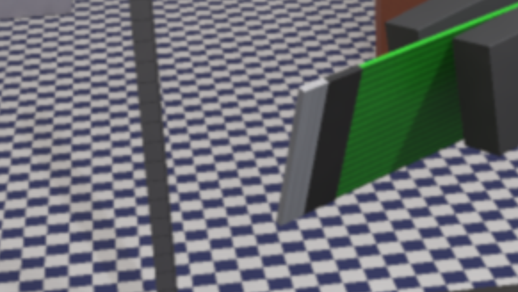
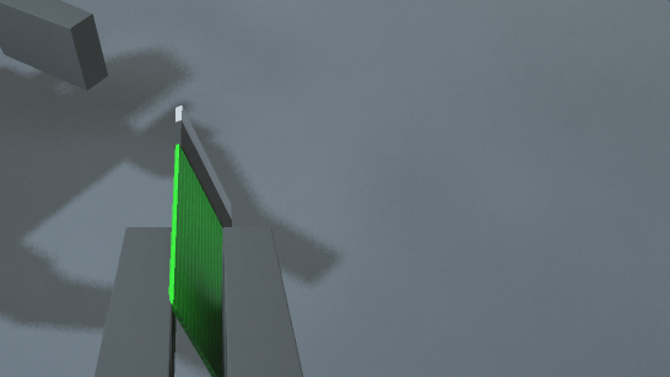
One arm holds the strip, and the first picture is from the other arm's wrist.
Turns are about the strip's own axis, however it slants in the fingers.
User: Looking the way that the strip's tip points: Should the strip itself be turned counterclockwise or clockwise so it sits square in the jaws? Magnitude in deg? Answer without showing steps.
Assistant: 21.5° clockwise
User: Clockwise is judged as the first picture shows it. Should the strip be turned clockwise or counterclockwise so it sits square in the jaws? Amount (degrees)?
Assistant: 21.5° counterclockwise
